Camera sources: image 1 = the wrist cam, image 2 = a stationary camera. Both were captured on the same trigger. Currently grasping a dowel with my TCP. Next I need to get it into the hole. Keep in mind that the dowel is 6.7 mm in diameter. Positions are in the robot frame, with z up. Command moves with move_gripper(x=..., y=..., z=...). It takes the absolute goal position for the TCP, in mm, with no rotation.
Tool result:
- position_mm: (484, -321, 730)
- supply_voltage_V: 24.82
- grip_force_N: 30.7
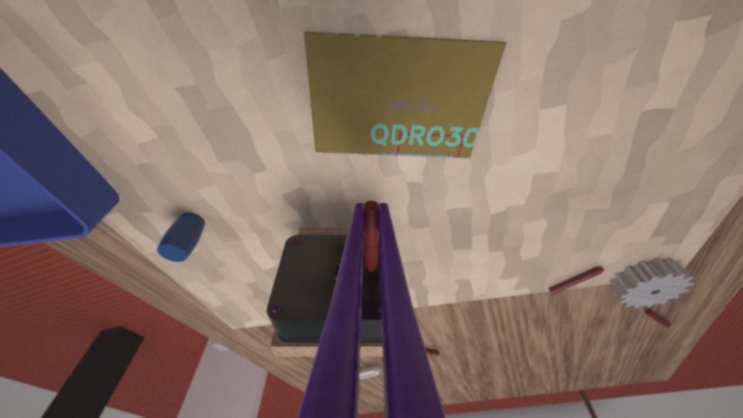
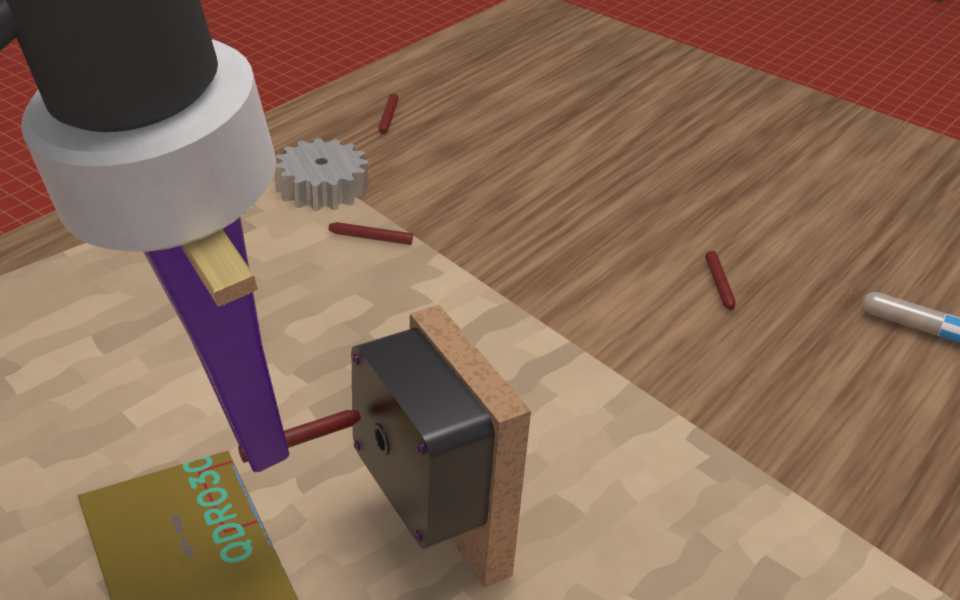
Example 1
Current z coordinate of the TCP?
730
